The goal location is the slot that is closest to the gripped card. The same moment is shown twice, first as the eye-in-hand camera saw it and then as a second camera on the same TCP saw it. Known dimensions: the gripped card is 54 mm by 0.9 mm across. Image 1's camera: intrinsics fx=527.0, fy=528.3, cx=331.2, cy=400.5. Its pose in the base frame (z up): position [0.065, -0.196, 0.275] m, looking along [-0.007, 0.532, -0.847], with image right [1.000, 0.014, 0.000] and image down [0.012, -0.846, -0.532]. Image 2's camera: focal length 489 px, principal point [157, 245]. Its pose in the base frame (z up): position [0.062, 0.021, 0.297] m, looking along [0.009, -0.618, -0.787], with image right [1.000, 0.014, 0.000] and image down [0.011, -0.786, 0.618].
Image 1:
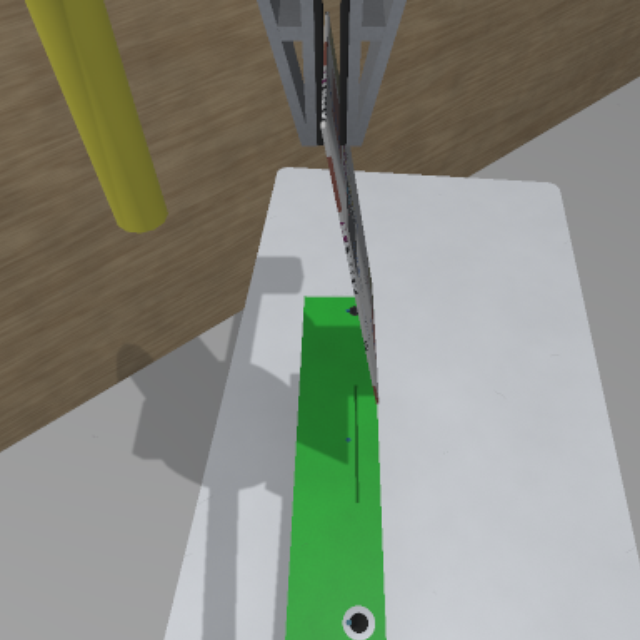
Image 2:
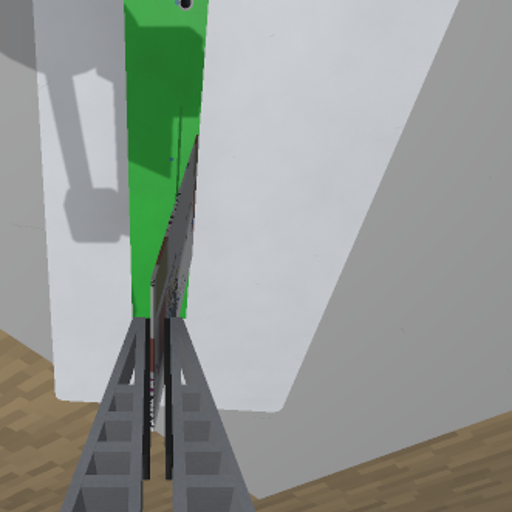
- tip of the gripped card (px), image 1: [374, 339]
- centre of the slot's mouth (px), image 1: [356, 440]
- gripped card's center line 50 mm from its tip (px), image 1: [351, 210]
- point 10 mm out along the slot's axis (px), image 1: [357, 428]
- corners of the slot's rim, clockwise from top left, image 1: [354, 387], [357, 387], [359, 500], [355, 500]
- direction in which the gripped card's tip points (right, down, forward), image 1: [0.18, 0.58, 0.80]
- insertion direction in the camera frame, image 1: [0.00, 0.53, 0.85]
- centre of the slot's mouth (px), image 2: [178, 159]
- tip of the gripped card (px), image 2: [194, 199]
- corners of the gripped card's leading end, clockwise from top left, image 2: [196, 137], [199, 137], [192, 253], [190, 253]
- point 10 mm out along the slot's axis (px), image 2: [179, 169]
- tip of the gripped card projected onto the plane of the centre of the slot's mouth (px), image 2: [187, 139]
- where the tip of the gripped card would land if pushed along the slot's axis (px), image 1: [365, 418]
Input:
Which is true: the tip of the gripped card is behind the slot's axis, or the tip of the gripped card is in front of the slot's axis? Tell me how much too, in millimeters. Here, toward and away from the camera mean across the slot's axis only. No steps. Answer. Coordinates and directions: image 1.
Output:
behind, 10.9 mm
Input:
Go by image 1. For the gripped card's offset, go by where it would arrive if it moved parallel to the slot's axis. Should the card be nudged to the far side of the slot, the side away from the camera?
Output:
No
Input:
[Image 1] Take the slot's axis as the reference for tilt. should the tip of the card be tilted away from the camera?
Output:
yes
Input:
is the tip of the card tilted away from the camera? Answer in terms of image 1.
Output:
no
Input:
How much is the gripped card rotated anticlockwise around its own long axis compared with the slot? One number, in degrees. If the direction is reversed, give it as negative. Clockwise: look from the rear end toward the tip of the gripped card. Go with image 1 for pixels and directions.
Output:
+1
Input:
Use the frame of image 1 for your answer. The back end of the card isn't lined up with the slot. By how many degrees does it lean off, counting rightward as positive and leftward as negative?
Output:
-11°
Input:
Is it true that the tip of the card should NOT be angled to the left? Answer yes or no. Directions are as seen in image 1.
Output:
no
